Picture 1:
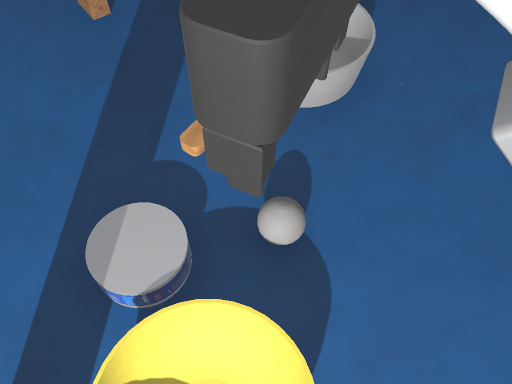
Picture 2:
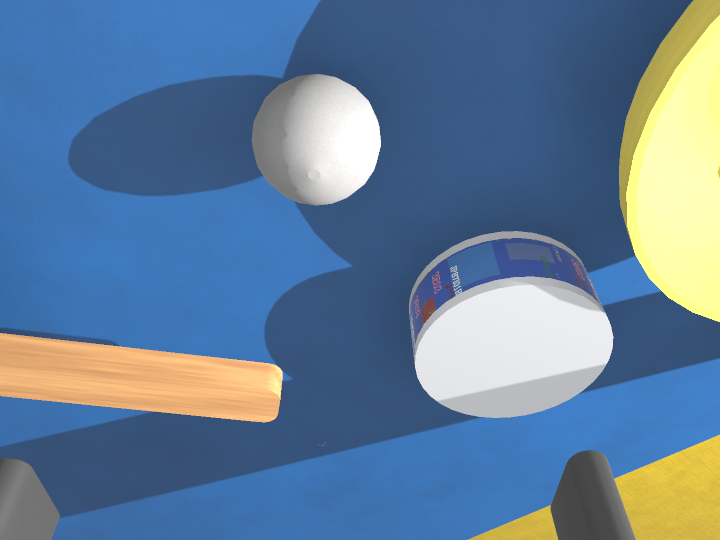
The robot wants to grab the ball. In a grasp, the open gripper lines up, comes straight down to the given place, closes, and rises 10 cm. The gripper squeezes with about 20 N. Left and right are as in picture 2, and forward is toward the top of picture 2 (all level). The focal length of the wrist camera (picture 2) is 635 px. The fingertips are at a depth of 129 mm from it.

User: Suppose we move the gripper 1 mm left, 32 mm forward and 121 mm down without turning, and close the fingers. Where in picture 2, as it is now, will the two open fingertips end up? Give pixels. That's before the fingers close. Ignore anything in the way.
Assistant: (149, 82) and (477, 80)

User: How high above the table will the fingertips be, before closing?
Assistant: 29 mm

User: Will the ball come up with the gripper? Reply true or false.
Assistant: false
